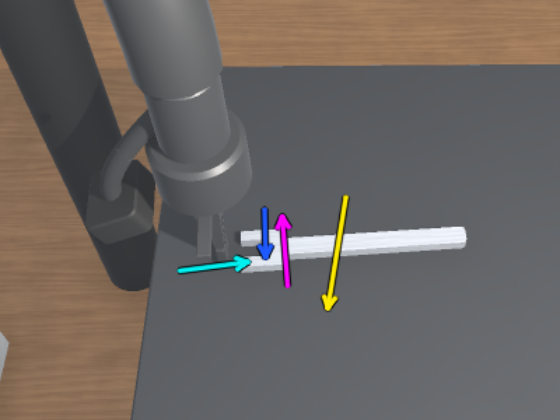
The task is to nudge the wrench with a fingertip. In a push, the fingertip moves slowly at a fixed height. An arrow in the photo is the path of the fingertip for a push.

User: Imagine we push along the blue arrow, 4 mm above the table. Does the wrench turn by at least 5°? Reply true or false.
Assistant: true
